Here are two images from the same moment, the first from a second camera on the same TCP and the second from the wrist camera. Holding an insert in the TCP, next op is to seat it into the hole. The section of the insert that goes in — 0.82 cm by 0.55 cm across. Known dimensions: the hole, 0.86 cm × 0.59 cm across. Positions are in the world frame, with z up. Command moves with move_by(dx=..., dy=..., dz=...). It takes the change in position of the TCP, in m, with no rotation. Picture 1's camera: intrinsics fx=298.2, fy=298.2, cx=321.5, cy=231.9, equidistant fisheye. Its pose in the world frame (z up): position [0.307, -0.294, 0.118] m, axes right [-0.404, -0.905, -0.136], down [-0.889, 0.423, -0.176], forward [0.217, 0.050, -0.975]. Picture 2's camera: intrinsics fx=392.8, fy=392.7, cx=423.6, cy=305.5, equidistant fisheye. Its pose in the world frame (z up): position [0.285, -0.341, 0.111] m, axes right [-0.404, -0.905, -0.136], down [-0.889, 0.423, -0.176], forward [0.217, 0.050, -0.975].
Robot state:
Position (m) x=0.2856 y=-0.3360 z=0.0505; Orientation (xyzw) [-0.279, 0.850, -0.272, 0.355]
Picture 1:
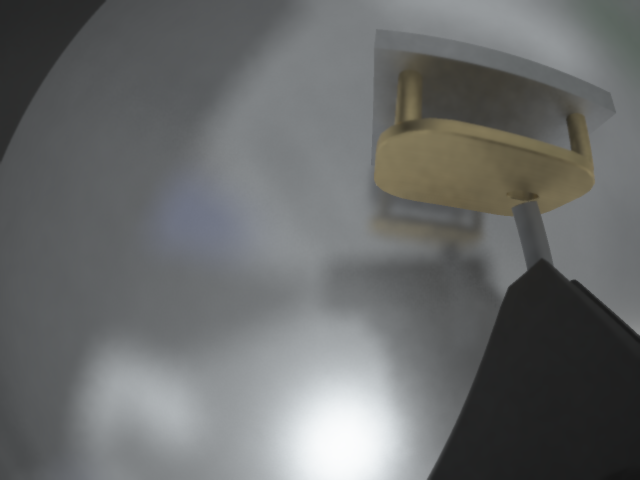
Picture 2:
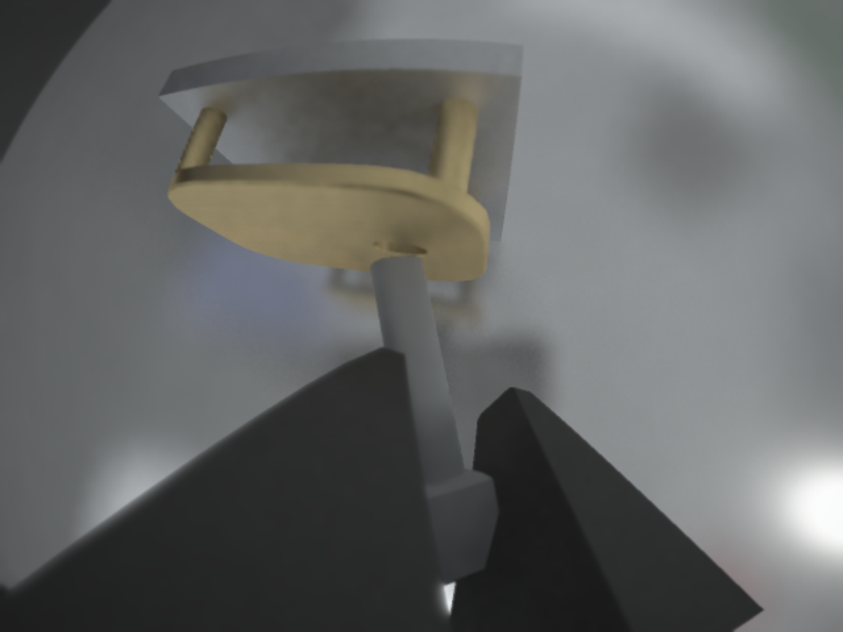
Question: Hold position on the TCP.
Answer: move_by(dx=0.0000, dy=0.0000, dz=0.0000)
